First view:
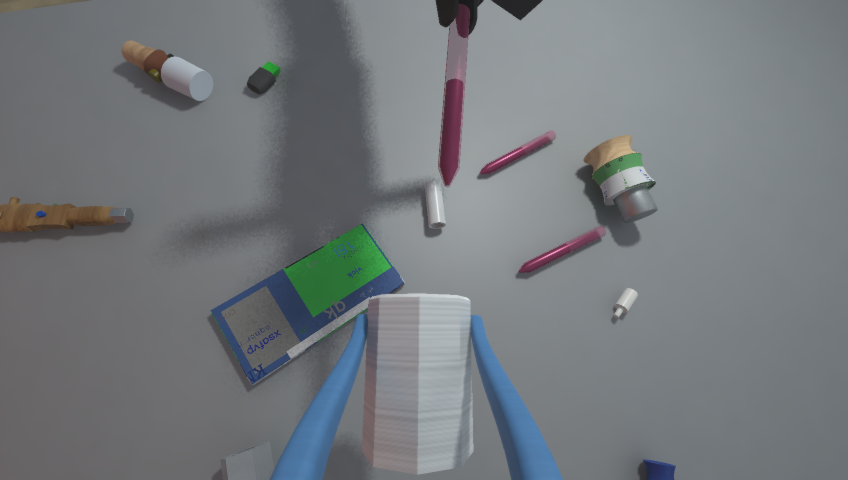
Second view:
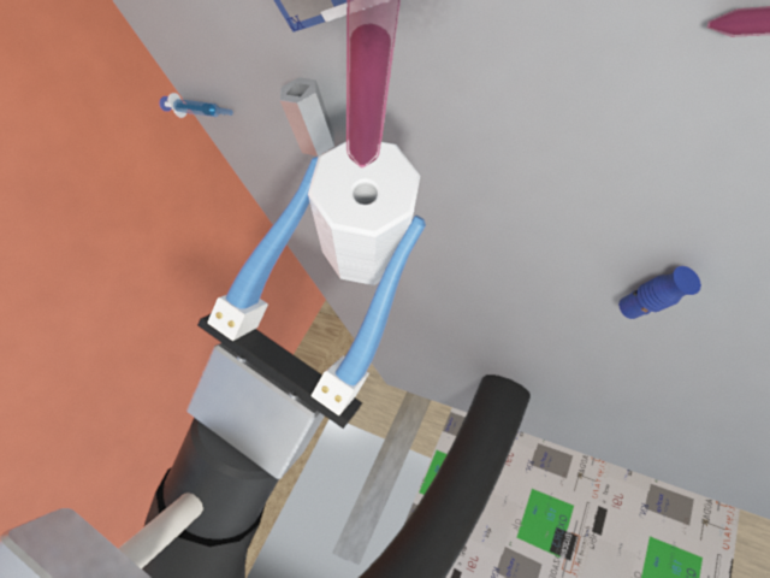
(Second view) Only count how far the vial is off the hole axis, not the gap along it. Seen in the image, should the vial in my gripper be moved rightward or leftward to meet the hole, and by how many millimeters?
Rightward, 0.9 mm
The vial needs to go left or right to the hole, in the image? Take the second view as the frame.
Right
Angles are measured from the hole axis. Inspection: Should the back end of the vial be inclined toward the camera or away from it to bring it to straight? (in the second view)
The back end should be inclined 3° away from the camera.
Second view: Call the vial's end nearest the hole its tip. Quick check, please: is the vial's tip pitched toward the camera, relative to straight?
No
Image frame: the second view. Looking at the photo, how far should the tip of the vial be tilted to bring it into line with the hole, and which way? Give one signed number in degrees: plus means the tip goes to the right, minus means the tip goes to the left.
3°
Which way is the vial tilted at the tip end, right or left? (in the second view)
Left
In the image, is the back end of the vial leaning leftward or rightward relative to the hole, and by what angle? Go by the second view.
Rightward, 3°
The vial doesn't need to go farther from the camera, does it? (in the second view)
Yes, it does.
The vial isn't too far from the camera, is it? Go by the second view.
No, it isn't.
